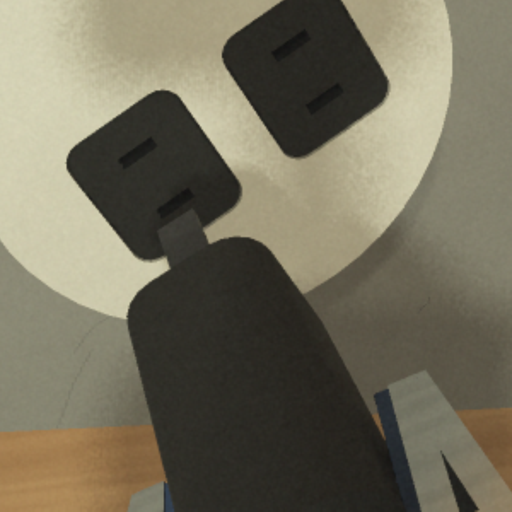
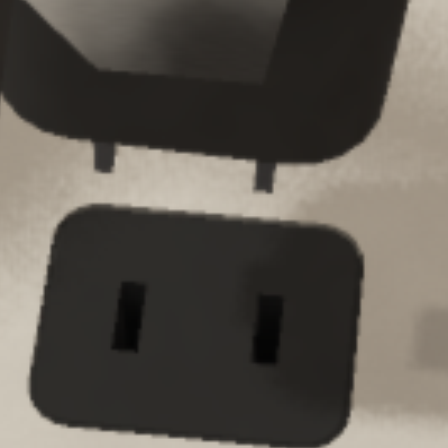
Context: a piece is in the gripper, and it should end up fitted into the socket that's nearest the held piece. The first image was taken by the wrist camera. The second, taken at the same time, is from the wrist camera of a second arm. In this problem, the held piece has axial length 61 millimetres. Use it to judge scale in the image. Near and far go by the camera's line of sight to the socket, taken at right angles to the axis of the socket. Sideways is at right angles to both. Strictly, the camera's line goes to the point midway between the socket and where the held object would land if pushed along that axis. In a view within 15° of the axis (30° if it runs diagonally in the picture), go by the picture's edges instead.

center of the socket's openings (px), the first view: (156, 178)
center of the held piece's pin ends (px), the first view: (197, 248)
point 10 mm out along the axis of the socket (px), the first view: (169, 205)
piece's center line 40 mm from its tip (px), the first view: (279, 456)
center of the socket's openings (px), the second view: (198, 322)
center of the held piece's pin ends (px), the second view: (187, 149)
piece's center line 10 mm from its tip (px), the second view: (192, 82)
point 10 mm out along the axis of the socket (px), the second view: (197, 266)
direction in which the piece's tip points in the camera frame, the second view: [-0.02, 0.37, 0.93]
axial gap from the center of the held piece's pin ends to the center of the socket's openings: 26.1 mm
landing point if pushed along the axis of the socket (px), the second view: (191, 312)
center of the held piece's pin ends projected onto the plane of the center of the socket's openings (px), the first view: (159, 172)

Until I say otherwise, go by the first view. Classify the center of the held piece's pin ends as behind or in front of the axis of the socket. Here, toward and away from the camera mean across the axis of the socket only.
in front

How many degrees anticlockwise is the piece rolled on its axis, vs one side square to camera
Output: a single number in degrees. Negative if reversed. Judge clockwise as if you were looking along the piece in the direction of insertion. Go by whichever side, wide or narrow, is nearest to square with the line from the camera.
13

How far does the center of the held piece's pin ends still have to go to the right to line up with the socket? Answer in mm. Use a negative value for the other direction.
-0.9

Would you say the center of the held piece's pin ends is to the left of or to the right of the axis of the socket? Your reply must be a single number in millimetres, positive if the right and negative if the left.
0.9

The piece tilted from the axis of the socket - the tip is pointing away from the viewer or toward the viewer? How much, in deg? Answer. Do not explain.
toward, 4 degrees
